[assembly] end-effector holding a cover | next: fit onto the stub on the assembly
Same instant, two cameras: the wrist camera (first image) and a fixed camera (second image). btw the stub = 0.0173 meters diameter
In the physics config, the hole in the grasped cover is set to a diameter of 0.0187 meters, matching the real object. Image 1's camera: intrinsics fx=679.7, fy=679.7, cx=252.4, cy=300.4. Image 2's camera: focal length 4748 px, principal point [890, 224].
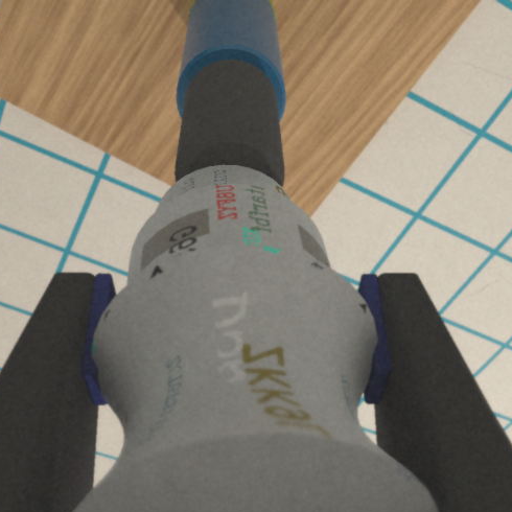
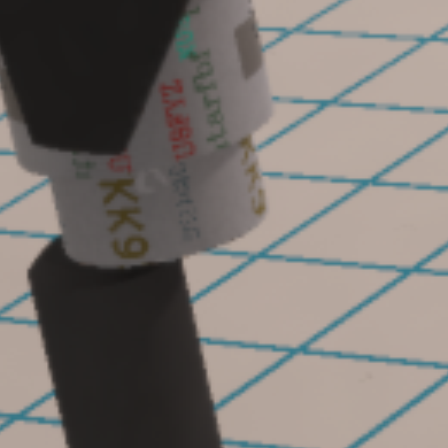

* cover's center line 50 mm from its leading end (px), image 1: [246, 487]
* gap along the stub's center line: 1 mm
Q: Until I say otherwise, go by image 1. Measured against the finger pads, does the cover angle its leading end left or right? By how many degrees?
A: left, 3°
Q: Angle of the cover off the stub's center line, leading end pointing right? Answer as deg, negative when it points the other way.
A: -3
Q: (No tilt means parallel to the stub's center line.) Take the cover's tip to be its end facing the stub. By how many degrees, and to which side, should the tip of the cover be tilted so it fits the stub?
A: 3° to the right
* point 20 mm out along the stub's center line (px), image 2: [62, 78]
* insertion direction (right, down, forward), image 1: [-0.02, -0.63, 0.78]
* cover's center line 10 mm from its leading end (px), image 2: [149, 147]
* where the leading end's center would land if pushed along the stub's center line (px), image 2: [168, 237]
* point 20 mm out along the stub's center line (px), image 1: [228, 256]
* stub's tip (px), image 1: [229, 181]
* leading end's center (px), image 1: [225, 229]
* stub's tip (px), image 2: [99, 243]
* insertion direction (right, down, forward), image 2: [0.14, 0.92, 0.37]
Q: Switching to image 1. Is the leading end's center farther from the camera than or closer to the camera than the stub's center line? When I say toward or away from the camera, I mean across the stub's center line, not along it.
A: farther
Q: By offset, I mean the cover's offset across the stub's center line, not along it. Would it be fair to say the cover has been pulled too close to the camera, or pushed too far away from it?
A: pushed
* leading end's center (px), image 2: [167, 230]
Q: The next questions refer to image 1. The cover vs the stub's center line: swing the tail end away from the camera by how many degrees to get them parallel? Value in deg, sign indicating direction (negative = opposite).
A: 1
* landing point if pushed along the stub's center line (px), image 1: [225, 226]
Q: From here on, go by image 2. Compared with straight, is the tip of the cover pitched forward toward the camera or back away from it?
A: The tip is pitched forward toward the camera.
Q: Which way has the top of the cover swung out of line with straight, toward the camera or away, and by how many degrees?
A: Away from the camera, 3°
